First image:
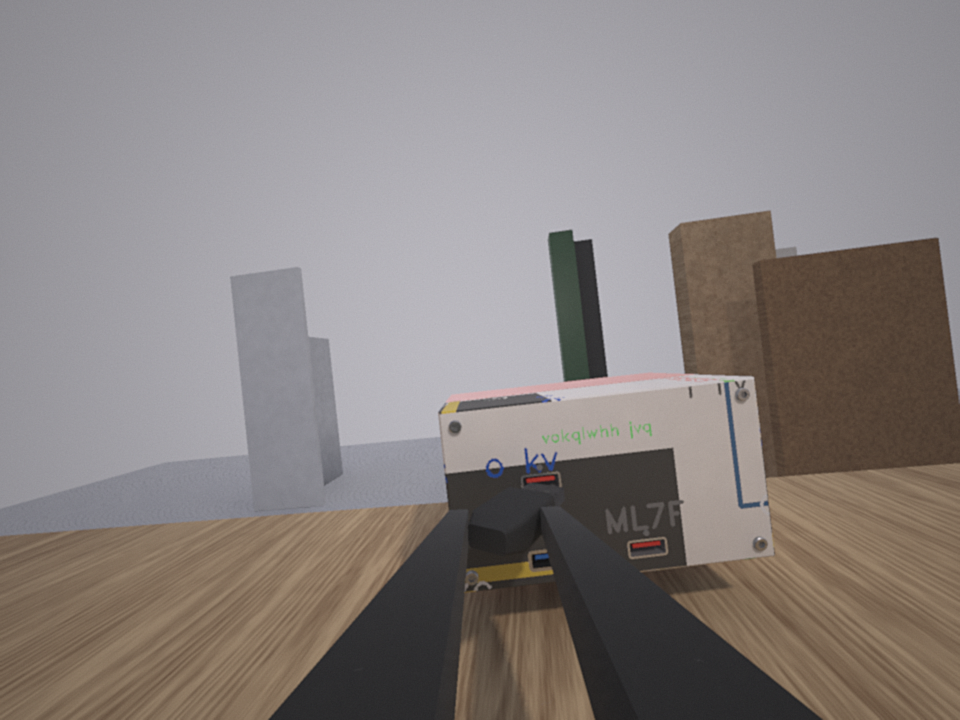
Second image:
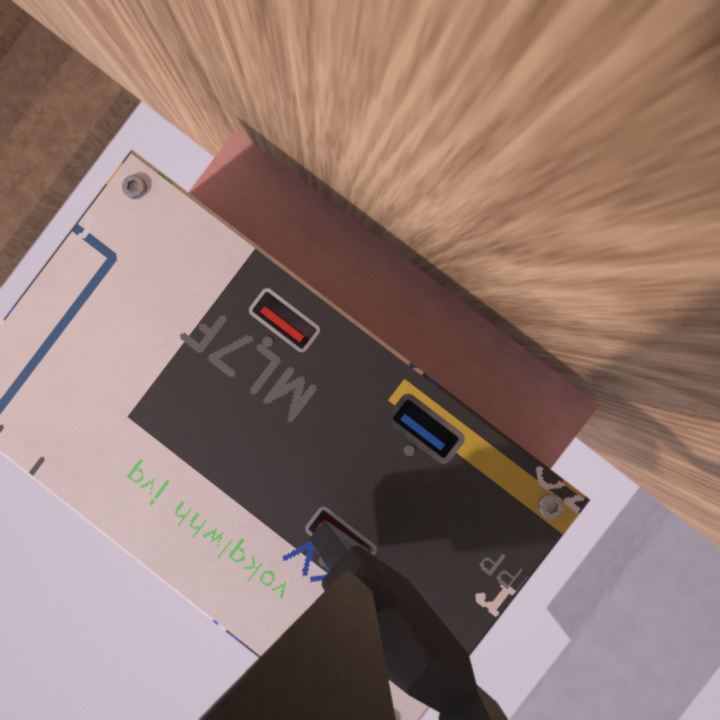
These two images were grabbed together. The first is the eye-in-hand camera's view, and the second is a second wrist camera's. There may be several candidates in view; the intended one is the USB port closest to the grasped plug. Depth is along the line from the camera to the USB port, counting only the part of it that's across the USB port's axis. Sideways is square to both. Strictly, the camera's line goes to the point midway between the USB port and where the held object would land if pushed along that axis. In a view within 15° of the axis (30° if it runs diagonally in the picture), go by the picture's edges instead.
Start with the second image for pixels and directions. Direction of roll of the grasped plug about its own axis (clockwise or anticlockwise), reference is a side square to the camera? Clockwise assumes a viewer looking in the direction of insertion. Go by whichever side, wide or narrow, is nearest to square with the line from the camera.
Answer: anticlockwise

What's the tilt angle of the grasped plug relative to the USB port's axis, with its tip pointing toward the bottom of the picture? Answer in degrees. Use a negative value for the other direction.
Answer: -19.4

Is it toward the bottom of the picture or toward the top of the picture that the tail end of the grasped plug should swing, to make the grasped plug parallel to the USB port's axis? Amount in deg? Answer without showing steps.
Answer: 19.4° up

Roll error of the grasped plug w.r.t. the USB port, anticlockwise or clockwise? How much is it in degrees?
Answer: 4.1° clockwise

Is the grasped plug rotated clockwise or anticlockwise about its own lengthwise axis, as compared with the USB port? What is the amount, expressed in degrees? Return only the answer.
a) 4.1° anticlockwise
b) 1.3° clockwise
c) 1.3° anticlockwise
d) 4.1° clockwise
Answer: d

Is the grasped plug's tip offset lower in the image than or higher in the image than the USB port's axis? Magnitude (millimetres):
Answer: 0.9 mm higher

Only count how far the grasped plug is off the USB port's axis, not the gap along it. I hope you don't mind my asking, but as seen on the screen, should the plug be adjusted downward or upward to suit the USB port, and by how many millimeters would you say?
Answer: Downward, 0.9 mm

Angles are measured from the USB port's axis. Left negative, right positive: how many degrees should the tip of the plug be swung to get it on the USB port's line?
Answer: 26.3°

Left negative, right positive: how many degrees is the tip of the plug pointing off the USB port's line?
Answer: -26.3°

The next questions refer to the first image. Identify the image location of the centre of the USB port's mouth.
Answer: (541, 482)

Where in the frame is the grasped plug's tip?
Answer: (546, 491)

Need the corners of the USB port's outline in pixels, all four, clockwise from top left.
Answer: (522, 477), (558, 473), (559, 487), (524, 491)

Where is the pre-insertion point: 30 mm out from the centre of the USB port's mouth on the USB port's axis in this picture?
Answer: (558, 513)

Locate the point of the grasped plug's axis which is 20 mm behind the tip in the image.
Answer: (518, 514)

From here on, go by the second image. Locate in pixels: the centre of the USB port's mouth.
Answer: (341, 539)

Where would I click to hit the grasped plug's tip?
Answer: (338, 544)

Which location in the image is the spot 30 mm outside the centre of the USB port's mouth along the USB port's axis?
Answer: (327, 583)

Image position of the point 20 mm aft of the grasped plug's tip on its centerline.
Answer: (387, 611)

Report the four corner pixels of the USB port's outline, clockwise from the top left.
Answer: (323, 508), (374, 549), (359, 569), (307, 529)

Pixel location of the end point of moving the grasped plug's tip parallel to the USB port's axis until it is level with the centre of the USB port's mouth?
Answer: (341, 534)

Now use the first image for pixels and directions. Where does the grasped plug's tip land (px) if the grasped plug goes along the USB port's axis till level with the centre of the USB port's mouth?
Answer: (542, 484)

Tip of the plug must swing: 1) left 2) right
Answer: 1

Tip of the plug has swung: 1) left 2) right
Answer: 2
